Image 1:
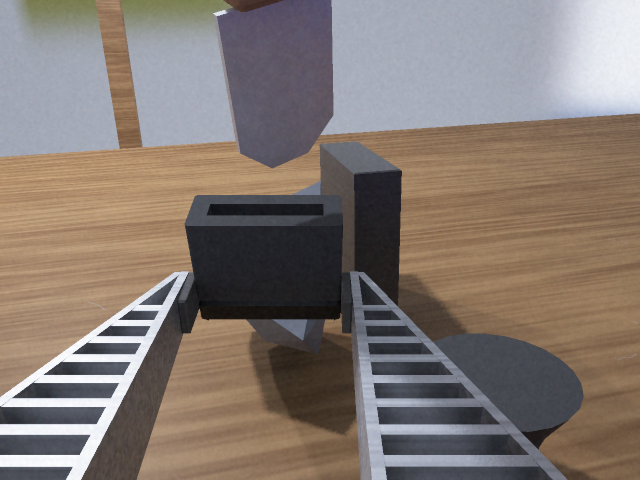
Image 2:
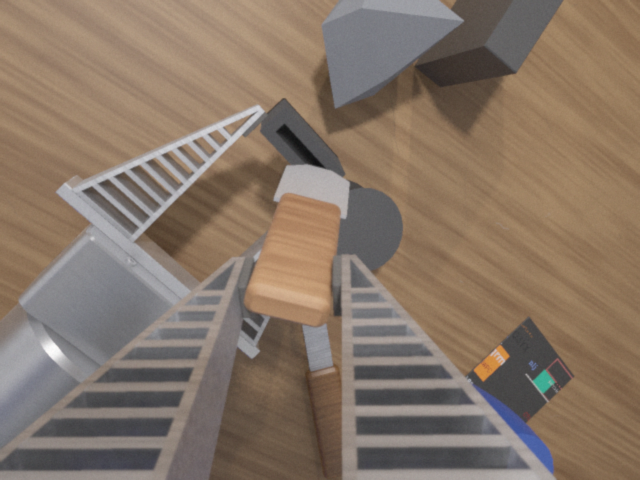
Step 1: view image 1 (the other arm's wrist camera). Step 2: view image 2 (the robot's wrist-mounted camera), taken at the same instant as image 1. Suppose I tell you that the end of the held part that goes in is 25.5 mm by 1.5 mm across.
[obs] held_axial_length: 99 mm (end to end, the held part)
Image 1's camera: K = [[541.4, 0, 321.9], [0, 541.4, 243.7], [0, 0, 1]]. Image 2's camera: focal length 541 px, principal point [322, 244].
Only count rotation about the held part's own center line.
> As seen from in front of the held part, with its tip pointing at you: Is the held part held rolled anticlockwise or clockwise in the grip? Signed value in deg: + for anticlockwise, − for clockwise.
16
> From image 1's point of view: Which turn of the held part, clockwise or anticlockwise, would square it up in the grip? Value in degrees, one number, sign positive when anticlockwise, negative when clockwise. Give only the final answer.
16
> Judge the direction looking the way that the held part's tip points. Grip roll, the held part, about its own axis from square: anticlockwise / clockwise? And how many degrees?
16° clockwise
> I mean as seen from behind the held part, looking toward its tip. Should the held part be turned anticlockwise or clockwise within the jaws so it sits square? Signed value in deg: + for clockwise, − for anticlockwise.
-16
